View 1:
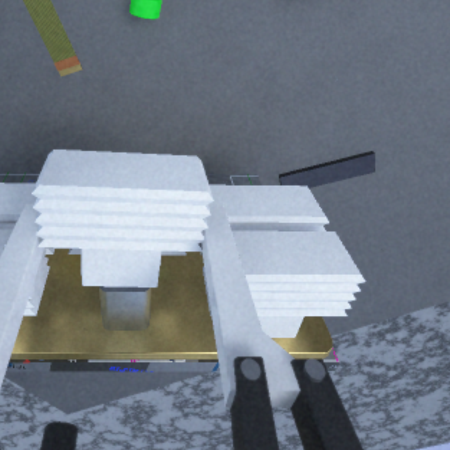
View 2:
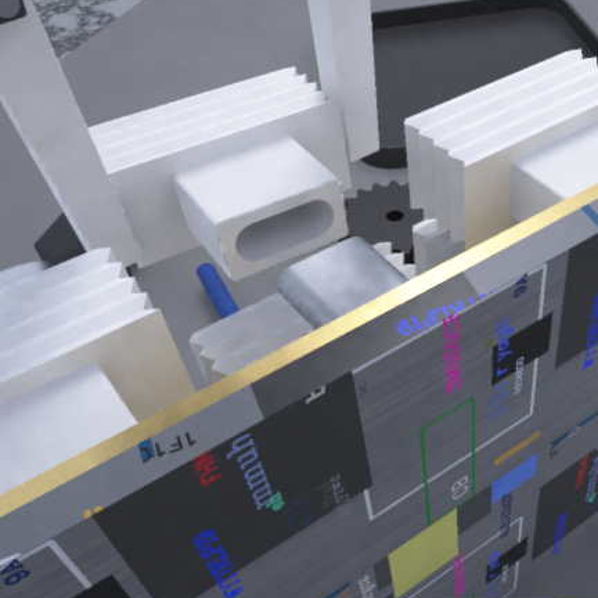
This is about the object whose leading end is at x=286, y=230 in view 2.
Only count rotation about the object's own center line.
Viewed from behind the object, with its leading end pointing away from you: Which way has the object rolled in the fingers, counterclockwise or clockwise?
Counterclockwise
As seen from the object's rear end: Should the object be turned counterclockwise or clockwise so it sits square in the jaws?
Clockwise
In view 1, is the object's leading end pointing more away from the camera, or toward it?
Away
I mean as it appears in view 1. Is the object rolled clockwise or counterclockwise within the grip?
Counterclockwise
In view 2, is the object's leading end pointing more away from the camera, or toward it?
Toward
